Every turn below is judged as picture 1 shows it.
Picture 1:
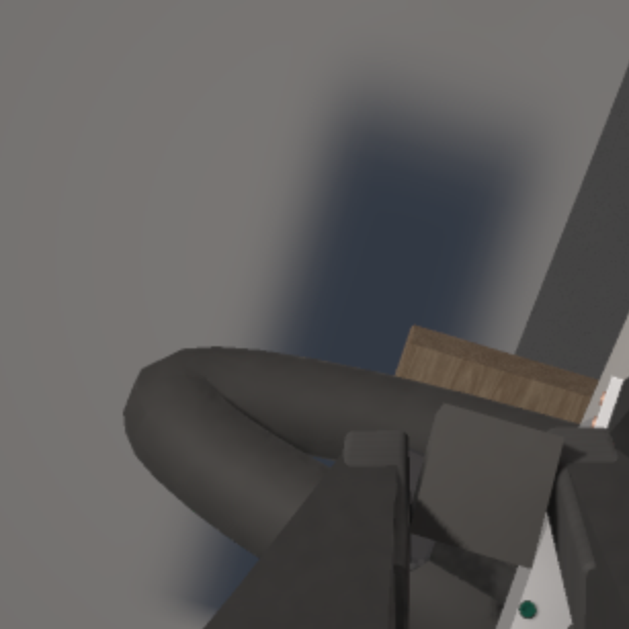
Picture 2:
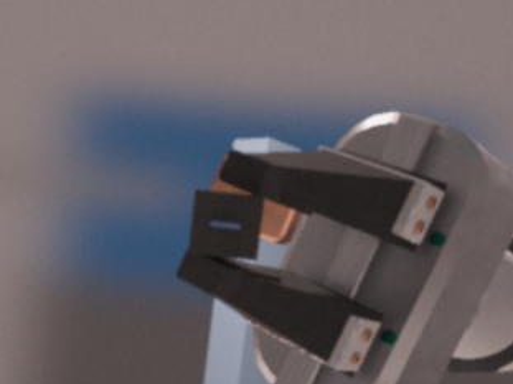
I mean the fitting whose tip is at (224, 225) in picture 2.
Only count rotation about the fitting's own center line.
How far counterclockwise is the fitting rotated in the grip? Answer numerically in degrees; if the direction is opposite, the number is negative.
-17
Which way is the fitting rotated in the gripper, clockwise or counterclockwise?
clockwise
